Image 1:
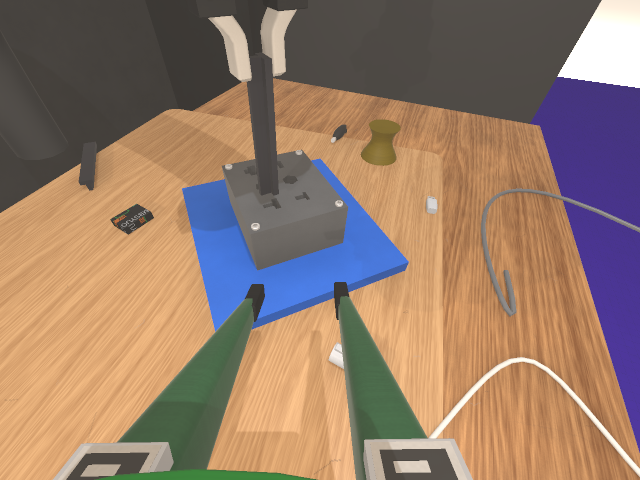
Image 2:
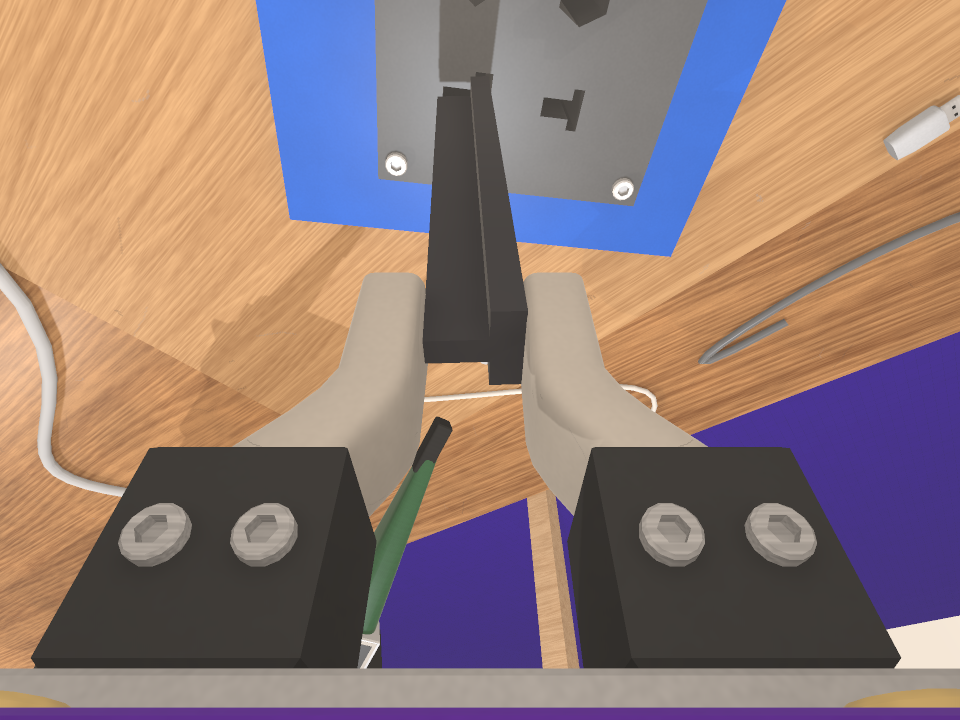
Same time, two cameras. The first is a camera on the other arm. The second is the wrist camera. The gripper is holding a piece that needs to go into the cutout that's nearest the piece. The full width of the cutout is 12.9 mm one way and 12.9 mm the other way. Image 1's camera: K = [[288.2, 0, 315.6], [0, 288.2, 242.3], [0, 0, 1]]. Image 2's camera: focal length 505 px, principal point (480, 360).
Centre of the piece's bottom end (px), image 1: (267, 192)
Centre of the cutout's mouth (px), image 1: (271, 204)
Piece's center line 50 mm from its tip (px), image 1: (262, 128)
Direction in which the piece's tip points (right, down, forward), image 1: [-0.05, 0.69, 0.72]
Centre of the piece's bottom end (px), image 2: (463, 104)
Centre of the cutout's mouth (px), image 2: (466, 97)
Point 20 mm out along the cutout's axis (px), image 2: (466, 124)
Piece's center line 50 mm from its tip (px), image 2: (467, 198)
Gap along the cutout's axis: 11.5 mm
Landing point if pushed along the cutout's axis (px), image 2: (463, 89)
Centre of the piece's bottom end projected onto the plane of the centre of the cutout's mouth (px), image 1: (269, 203)

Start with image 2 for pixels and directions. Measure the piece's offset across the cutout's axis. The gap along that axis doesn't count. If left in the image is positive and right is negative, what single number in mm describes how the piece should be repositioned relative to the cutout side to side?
-0.9 mm

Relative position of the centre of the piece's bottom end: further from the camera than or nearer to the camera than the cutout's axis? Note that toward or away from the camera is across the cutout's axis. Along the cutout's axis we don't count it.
Nearer

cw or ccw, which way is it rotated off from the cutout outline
ccw

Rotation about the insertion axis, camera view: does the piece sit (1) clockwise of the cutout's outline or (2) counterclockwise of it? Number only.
2

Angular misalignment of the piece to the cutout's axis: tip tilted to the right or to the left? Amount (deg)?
Left, 1.3 degrees

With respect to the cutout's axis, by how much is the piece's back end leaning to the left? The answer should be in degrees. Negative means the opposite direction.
-1.3

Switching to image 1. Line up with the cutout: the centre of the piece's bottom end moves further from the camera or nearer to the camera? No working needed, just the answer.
Nearer

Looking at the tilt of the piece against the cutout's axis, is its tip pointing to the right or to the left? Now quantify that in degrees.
Left, 1.2 degrees

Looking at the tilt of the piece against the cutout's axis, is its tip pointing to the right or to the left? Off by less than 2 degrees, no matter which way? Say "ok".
ok

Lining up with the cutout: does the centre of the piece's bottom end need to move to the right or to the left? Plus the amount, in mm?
Right, 1.5 mm

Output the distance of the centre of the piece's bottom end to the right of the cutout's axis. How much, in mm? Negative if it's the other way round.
-1.5
